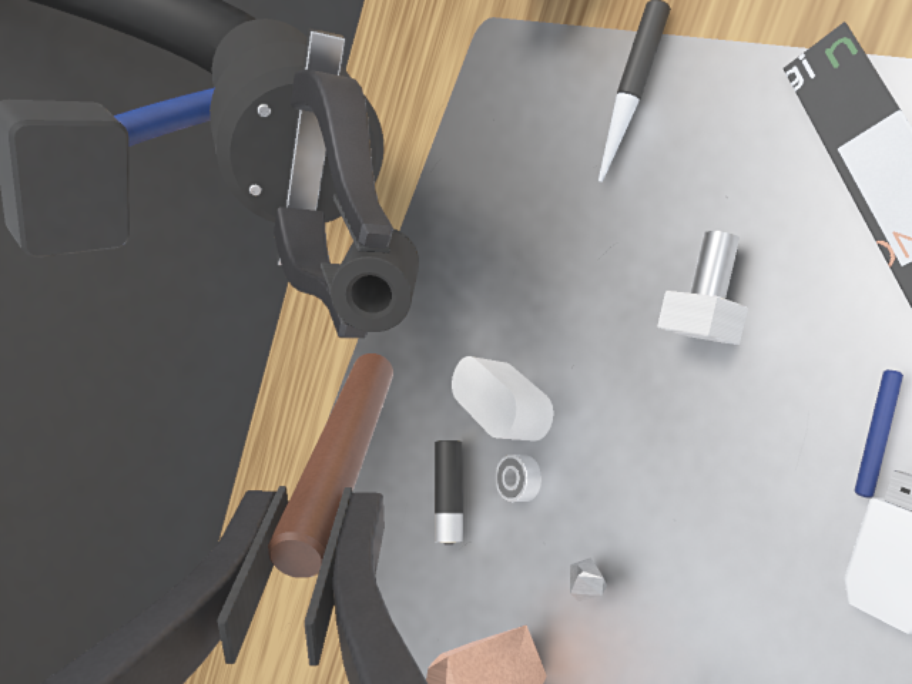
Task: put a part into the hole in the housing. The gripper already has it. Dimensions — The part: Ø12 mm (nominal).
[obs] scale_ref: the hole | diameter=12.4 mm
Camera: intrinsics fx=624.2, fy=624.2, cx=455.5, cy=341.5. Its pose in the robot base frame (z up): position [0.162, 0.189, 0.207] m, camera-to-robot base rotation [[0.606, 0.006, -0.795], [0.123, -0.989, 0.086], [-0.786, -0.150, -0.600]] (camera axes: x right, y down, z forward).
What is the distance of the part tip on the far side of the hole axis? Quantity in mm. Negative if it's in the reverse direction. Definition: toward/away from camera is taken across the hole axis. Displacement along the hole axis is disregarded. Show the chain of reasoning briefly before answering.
Tip at [374, 369], hole at [370, 296]
Gap along the axis ≈ 11.5 mm
Pushed straight in, it lands at [379, 351]
Its miss has a component of 50.4 px further from the camera
Scale that way ≈ 2.9 px/mm
Offset = 50.4 / 2.9 = 17.4 mm
=> +17.4
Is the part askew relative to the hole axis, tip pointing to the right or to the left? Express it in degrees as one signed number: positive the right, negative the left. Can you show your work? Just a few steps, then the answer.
Tip at [374, 369]
50 mm back along its center line: [329, 477]
If it were straight, that would be at [344, 477]
The difference has a component of 13.5 px to the left
At about 4.43 px/mm, that's 13.5 / 4.43 = 3.0 mm
Its tail end leans asin(3.0 / 50) = 3° that way, so its tip points to the right
=> +3
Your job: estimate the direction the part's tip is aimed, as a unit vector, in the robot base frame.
[-0.66, 0.53, -0.53]
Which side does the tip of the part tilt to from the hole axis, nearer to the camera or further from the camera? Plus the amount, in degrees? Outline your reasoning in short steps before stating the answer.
If it were straight, the part would be seen about 30° from end-on
It's seen about 32° from end-on
Its tail end leans 32 - 30 = 2° further from the camera, so its tip points nearer to the camera
=> 2° nearer
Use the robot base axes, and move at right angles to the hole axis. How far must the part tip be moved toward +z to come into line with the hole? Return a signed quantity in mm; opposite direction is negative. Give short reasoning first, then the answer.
Move to the right ≈ -7.5 mm, along [0.47, -0.17, -0.87]
Move further from the camera ≈ -17.4 mm, along [-0.54, -0.83, -0.13]
z: -7.5 × -0.87 + -17.4 × -0.13 = 8.8 mm
=> +8.8
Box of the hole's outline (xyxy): [350, 277, 391, 314]
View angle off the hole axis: 24°
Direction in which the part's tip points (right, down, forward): [0.08, -0.45, 0.89]
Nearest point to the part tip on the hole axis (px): [365, 311]
